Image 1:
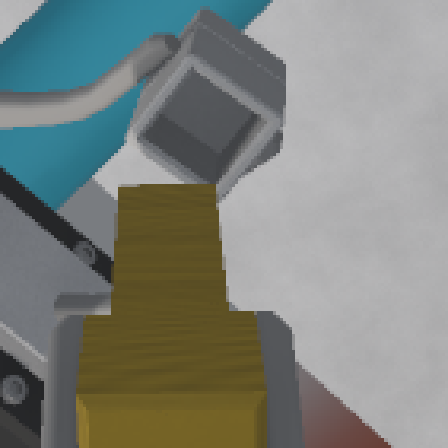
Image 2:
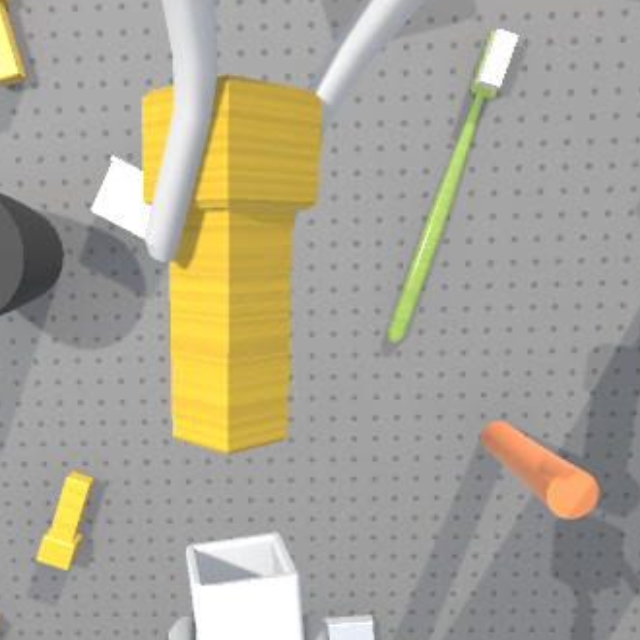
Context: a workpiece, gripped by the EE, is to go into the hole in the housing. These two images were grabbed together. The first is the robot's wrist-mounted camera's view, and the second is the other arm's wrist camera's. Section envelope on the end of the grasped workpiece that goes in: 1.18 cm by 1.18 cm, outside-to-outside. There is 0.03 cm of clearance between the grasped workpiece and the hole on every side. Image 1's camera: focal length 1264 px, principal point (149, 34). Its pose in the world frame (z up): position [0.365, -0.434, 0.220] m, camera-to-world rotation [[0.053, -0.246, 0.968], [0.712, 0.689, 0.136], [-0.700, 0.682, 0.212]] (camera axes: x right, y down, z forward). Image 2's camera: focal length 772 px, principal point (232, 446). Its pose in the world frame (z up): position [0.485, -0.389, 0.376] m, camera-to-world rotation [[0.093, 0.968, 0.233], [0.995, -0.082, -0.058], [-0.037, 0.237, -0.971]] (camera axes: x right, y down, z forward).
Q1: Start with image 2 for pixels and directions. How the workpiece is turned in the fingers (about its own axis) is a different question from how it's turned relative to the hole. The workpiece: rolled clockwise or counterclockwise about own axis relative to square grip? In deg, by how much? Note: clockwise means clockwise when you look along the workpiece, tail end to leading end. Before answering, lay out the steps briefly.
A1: Across its leading end, its midline runs from (202, 447) to (254, 435)
Square in the fingers, that would run from (202, 447) to (254, 435)
So it's rolled about 0°
Answer: 0°
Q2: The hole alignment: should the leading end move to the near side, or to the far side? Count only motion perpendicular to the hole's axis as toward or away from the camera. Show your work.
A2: Image 2: leading end at (229, 441), hole at (239, 558)
Image 1: leading end at (167, 225), hole at (204, 131)
Let g be the gap along the axis, d the offset away from image 2's camera, and s the offset to the right in image 2
s ≈ 0.3 mm
In image 2 it looks 17.0 mm out along the axis: 0.89 g + 0.45 d = 17.0
In image 1 it looks 12.2 mm out along the axis: 0.38 g - 0.79 d + 0.48 s = 12.2
Solving: g = 21.6 mm, d = -4.9 mm
Answer: Far side
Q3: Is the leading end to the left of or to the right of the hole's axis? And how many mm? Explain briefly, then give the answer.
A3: Leading end at (229, 441), hole at (239, 558)
Gap along the axis ≈ 21.5 mm
Pushed straight in, it lands at (243, 572)
Its miss has a component of 2.2 px right
Scale that way ≈ 6.36 px/mm
Offset = 2.2 / 6.36 = 0.3 mm
Answer: 0.3 mm right
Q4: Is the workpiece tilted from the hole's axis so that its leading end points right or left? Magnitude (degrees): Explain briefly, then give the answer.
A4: Leading end at (229, 441)
30 mm back along its center line: (230, 226)
If it were straight, that would be at (207, 228)
The difference has a component of 23.0 px right
At about 7.46 px/mm, that's 23.0 / 7.46 = 3.1 mm
Its tail end leans asin(3.1 / 30) = 6° that way, so its leading end points left
Answer: 6° left
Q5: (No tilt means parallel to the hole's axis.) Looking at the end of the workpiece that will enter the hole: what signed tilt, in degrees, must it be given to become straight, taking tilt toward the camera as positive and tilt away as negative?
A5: -3°
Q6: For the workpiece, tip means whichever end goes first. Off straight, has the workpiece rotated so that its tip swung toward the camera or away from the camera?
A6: Toward the camera
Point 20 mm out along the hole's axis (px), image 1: (192, 192)
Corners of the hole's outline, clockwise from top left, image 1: (193, 71), (267, 123), (214, 189), (141, 138)
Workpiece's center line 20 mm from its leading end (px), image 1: (169, 313)
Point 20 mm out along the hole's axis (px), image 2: (227, 440)
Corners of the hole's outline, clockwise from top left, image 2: (197, 547), (270, 537), (285, 570), (204, 582)
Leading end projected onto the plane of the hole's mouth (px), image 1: (183, 156)
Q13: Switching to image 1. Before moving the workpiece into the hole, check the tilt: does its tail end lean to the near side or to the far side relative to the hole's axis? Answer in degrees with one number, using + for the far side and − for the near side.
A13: +1
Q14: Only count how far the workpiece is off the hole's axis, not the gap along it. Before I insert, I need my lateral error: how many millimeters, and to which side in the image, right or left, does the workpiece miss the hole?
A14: 2.1 mm, left
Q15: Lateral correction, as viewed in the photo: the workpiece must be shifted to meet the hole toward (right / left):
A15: Right
